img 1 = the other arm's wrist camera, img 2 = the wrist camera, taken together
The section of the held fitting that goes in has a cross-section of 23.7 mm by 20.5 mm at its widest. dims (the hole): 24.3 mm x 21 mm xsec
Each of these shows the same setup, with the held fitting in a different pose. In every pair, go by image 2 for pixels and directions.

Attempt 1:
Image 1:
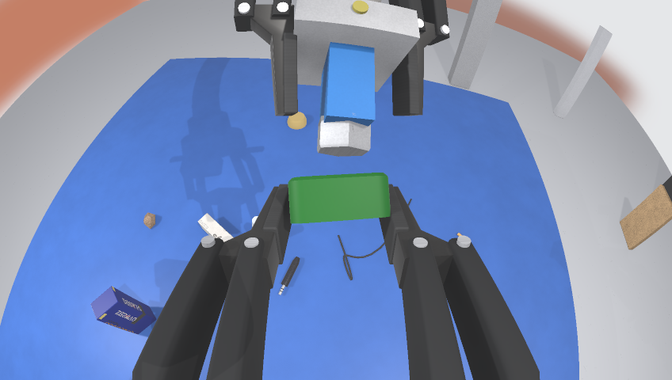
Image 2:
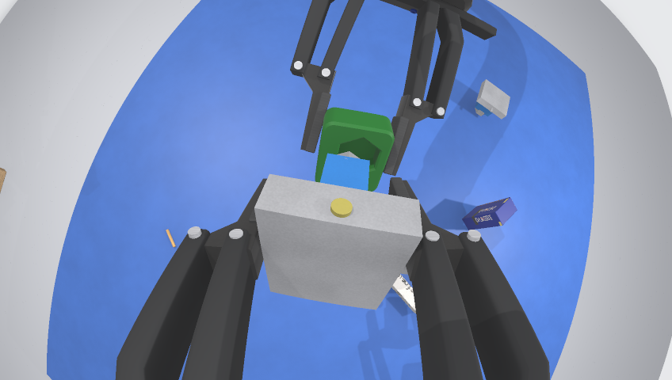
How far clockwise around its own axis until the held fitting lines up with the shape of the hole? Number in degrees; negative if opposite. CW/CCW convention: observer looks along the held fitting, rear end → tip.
3
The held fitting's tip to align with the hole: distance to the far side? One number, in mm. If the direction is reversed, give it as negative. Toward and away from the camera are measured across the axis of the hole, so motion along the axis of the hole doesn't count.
2

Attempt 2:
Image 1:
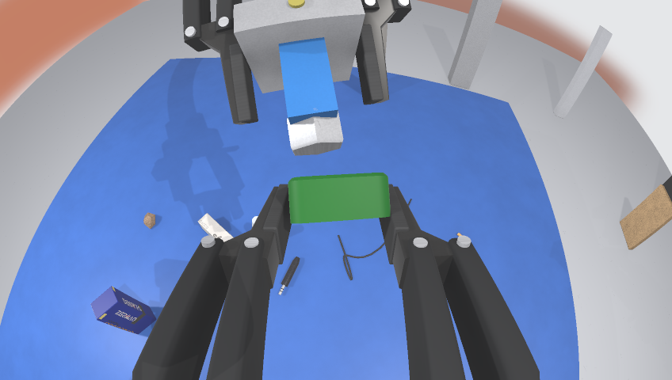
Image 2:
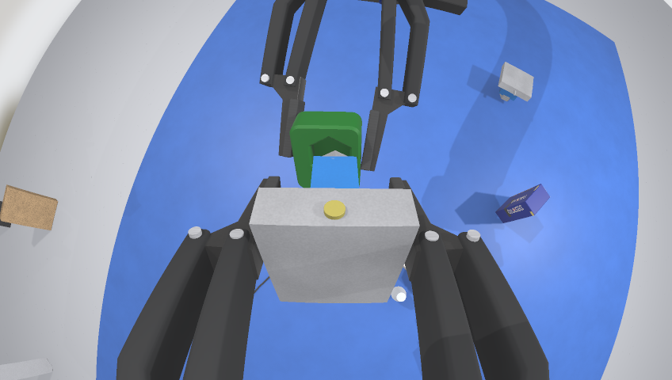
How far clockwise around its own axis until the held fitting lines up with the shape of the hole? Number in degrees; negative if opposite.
-3
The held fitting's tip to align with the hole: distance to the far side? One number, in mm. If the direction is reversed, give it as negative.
3
